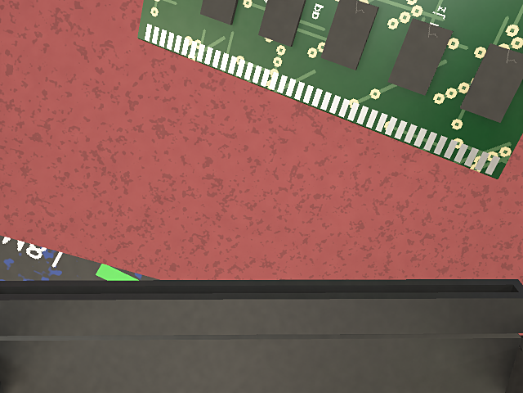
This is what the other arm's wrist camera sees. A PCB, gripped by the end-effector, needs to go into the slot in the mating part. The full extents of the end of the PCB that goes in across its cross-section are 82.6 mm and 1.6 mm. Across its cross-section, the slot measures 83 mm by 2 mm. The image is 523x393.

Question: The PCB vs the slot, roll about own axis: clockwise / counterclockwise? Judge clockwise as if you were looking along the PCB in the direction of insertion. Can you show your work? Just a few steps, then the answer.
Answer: Across its leading end, its midline runs from (146, 41) to (487, 174)
Matched to the slot, that would run from (112, 48) to (470, 149)
So it's rolled about 24° clockwise
Answer: Clockwise
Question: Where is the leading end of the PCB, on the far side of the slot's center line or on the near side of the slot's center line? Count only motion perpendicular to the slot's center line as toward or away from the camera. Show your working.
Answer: Leading end at (300, 101), slot at (256, 289)
Gap along the axis ≈ 20.3 mm
Pushed straight in, it lands at (297, 189)
Its miss has a component of 97.8 px to the far side
Scale that way ≈ 2.59 px/mm
Offset = 97.8 / 2.59 = 37.8 mm
Answer: Far side
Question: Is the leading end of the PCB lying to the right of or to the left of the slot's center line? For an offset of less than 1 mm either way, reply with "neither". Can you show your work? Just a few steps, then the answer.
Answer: Leading end at (300, 101), slot at (256, 289)
Gap along the axis ≈ 20.3 mm
Pushed straight in, it lands at (297, 189)
Its miss has a component of 36.7 px right
Scale that way ≈ 5.18 px/mm
Offset = 36.7 / 5.18 = 7.1 mm
Answer: Right
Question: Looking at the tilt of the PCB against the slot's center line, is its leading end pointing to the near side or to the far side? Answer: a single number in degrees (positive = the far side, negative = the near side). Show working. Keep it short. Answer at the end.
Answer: Leading end at (300, 101)
10 mm back along its center line: (315, 54)
If it were straight, that would be at (302, 52)
The difference has a component of 0.1 px to the far side
At about 0.89 px/mm, that's 0.1 / 0.89 = 0.1 mm
Its tail end leans asin(0.1 / 10) = 1° that way, so its leading end points to the near side
Answer: -1
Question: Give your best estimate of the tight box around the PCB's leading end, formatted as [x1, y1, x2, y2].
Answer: [144, 41, 487, 176]
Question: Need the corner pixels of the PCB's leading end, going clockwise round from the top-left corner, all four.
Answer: (144, 41), (148, 41), (487, 173), (487, 176)
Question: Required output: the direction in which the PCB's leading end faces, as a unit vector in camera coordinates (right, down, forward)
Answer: [-0.28, 0.87, 0.41]
